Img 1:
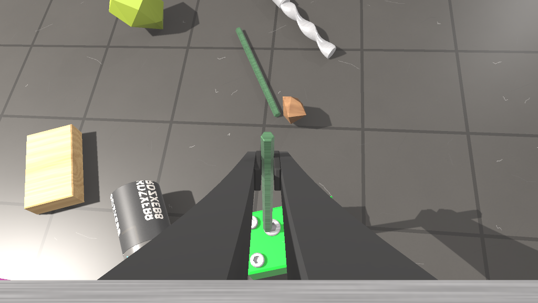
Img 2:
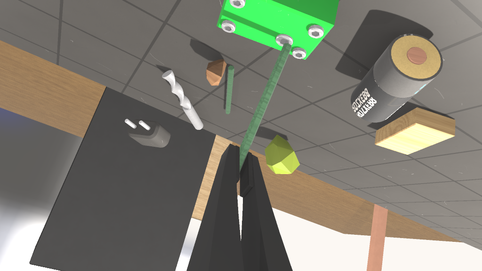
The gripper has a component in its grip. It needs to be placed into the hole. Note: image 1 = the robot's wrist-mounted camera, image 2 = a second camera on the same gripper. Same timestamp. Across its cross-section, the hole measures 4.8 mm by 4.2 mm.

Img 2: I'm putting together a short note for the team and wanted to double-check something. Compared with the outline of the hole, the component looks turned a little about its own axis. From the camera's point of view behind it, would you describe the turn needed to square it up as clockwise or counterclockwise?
Counterclockwise

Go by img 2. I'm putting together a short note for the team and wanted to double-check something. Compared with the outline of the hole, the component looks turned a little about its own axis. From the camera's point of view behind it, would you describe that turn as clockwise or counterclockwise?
Clockwise

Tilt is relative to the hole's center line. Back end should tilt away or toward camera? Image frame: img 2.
toward

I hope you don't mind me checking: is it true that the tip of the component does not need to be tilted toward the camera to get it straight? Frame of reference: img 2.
Yes

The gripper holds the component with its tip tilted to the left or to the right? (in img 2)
The tip is tilted to the right.

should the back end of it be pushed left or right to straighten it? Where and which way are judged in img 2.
right

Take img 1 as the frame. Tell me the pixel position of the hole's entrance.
[271, 226]

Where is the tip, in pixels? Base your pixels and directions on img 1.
[267, 228]

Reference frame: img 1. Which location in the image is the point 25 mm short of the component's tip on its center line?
[267, 205]

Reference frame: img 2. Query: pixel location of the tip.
[288, 45]

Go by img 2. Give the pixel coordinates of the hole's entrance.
[284, 41]

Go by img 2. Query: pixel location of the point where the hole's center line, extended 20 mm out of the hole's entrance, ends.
[274, 78]

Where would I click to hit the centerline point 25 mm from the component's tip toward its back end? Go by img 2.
[268, 91]

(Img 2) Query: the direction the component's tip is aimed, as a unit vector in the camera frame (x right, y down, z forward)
[0.38, -0.90, 0.23]

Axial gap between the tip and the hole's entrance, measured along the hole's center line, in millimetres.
1.5 mm

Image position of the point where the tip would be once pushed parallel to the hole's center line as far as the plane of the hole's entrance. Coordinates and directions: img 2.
[288, 42]

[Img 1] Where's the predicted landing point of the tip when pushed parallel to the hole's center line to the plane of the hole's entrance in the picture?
[267, 229]

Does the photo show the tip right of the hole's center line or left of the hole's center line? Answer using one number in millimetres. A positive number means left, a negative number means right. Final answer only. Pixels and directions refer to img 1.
2.0

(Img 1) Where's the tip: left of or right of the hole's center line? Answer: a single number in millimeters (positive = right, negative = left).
-2.0
